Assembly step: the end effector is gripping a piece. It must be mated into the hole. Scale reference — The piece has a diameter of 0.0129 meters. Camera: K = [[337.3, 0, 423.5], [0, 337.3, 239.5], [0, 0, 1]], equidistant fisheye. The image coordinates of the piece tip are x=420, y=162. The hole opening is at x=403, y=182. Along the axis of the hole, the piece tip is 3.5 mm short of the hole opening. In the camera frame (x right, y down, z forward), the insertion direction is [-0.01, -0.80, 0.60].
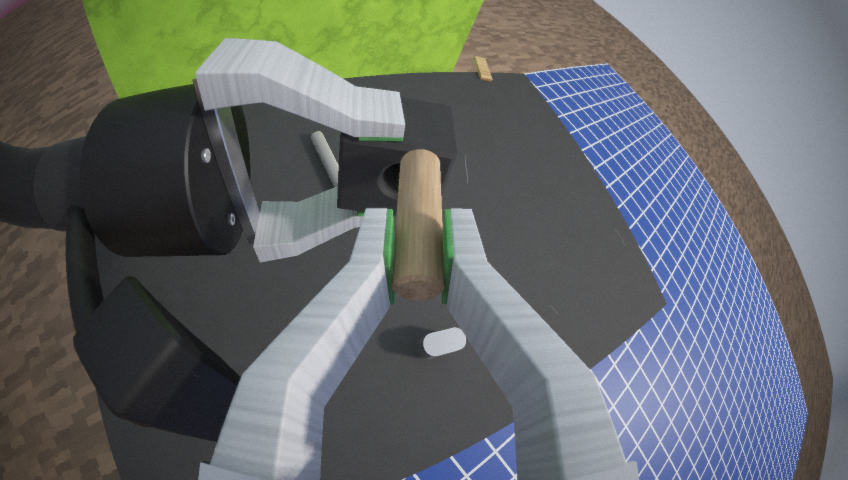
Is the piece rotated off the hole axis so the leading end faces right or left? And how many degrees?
1° right
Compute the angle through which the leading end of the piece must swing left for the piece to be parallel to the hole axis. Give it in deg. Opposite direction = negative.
+1
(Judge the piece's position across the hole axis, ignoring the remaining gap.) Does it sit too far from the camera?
No.
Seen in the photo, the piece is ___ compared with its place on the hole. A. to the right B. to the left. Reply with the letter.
A
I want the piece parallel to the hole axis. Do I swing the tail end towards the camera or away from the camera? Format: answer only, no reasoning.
Towards
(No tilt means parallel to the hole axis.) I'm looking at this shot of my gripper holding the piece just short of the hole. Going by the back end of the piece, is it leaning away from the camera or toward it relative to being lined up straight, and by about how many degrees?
Away from the camera, 2°
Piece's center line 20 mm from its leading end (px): x=419, y=208
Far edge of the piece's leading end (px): x=419, y=173
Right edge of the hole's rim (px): x=425, y=182
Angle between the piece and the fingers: 4°
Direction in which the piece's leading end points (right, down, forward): [0.00, -0.81, 0.58]
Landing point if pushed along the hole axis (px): x=420, y=155
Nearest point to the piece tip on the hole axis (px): x=403, y=188
